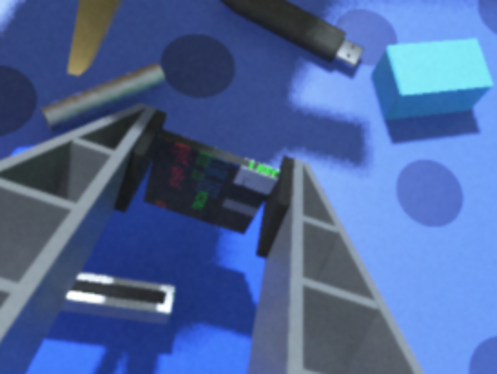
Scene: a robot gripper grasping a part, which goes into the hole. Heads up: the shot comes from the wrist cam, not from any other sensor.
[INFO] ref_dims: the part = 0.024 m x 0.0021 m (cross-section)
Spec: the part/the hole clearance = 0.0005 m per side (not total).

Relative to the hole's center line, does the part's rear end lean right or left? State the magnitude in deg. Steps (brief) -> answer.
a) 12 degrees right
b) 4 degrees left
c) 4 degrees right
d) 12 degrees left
Bottom at [195, 214]
30 mm back along its center line: [218, 158]
If it were straight, that would be at [208, 165]
The difference has a component of 9.8 px right
At about 5.27 px/mm, that's 9.8 / 5.27 = 1.9 mm
Its rear end leans asin(1.9 / 30) = 4° that way, so its bottom points left
Answer: c
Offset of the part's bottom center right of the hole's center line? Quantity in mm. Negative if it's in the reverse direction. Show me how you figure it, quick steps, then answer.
Bottom at [195, 214], hole at [106, 289]
Gap along the axis ≈ 0.8 mm
Pushed straight in, it lands at [195, 215]
Its miss has a component of 81.3 px right
Scale that way ≈ 4.66 px/mm
Offset = 81.3 / 4.66 = 17.4 mm
Answer: 17.4
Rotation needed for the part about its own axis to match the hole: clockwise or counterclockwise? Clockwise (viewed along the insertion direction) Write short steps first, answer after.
Across its bottom, its midline runs from [144, 197] to [245, 231]
Matched to the hole, that would run from [142, 204] to [246, 224]
So it's rolled about 8° clockwise
Answer: Counterclockwise
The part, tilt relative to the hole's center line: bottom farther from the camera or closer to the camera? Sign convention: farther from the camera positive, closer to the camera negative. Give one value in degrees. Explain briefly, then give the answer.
Bottom at [195, 214]
30 mm back along its center line: [218, 158]
If it were straight, that would be at [208, 165]
The difference has a component of 7.9 px farther from the camera
At about 4.79 px/mm, that's 7.9 / 4.79 = 1.6 mm
Its rear end leans asin(1.6 / 30) = 3° that way, so its bottom points closer to the camera
Answer: -3
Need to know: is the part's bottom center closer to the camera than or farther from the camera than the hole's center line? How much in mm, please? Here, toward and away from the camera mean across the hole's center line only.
Farther, 17.8 mm
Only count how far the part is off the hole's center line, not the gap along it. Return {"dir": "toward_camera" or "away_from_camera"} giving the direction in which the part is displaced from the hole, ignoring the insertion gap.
{"dir": "away_from_camera"}
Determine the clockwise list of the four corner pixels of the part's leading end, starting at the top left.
[146, 193], [246, 227], [244, 235], [143, 201]
